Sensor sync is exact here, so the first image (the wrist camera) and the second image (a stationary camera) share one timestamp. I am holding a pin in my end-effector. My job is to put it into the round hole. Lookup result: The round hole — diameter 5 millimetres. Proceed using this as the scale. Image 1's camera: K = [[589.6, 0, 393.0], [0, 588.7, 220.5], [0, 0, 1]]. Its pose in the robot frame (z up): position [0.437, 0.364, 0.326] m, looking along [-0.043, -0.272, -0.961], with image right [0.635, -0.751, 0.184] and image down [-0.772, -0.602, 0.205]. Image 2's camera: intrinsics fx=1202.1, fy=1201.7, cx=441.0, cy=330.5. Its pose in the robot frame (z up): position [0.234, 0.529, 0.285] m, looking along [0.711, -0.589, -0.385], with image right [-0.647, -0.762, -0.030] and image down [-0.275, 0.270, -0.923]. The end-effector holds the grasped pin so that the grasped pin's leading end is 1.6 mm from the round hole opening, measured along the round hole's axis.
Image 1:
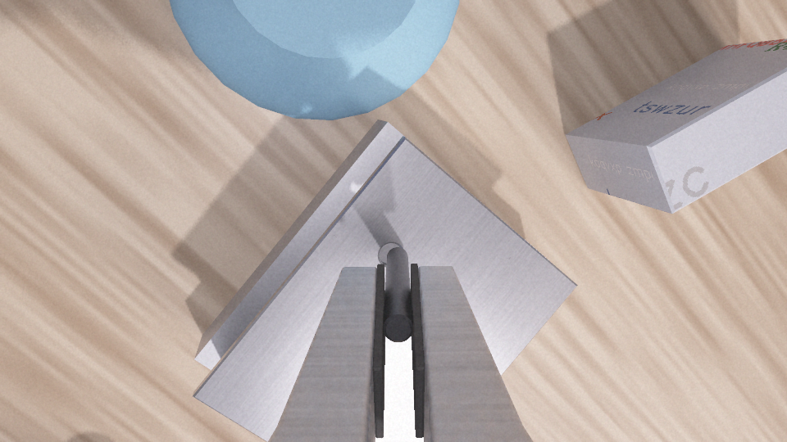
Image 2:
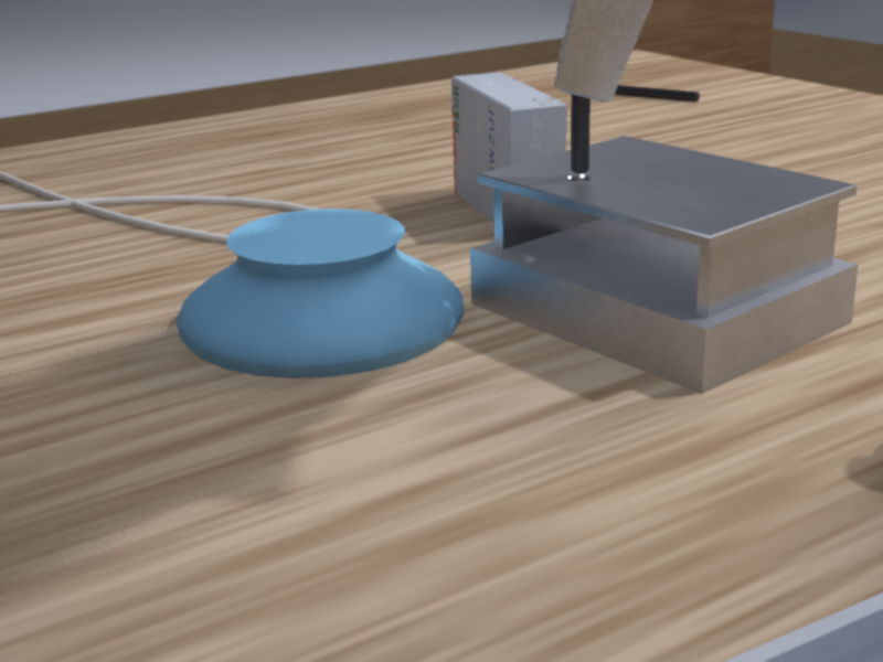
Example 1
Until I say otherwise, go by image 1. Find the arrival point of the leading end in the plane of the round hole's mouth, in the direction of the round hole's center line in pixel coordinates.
(396, 254)
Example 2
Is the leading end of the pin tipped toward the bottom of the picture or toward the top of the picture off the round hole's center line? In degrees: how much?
0°
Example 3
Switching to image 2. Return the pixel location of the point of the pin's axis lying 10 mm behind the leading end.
(580, 131)
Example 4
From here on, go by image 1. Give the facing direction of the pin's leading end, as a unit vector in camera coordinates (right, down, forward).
[0.00, -0.22, 0.98]
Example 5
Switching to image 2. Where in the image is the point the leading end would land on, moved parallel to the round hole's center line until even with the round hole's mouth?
(579, 176)
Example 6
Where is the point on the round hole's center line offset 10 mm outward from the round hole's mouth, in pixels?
(580, 136)
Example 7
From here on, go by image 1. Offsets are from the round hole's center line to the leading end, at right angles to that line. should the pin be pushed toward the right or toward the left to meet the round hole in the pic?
toward the left
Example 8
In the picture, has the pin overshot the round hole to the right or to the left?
It has overshot to the right.
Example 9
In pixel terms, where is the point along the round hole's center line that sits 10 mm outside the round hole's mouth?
(400, 268)
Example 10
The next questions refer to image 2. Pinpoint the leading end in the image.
(579, 170)
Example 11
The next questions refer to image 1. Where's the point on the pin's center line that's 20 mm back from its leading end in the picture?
(397, 287)
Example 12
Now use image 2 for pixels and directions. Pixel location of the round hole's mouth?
(579, 178)
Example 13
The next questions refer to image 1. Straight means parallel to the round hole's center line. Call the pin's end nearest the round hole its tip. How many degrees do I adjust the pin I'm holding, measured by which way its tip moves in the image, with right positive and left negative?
-11°
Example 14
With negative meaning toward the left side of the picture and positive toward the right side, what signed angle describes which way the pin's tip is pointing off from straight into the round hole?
+11°
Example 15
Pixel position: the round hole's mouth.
(391, 255)
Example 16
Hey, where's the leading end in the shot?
(397, 256)
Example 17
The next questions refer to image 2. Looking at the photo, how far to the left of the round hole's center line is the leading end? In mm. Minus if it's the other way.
0
